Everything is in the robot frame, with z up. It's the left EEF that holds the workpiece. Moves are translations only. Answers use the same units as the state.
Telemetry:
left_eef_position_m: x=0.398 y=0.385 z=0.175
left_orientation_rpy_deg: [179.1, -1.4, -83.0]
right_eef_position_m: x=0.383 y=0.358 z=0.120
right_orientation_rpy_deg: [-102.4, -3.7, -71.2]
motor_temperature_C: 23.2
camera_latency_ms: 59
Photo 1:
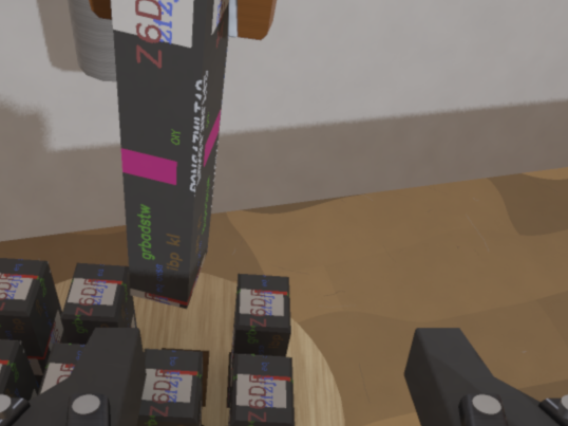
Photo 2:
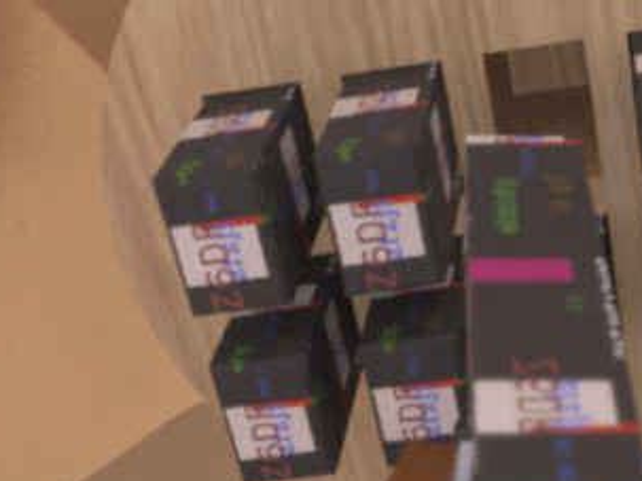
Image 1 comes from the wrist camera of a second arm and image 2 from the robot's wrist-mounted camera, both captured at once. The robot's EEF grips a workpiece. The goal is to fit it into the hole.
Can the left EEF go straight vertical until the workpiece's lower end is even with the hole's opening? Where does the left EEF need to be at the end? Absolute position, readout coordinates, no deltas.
x=0.398 y=0.385 z=0.134

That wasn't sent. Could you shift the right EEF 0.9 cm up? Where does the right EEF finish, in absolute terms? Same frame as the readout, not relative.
x=0.383 y=0.358 z=0.129

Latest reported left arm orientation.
[179.1, -1.4, -83.0]
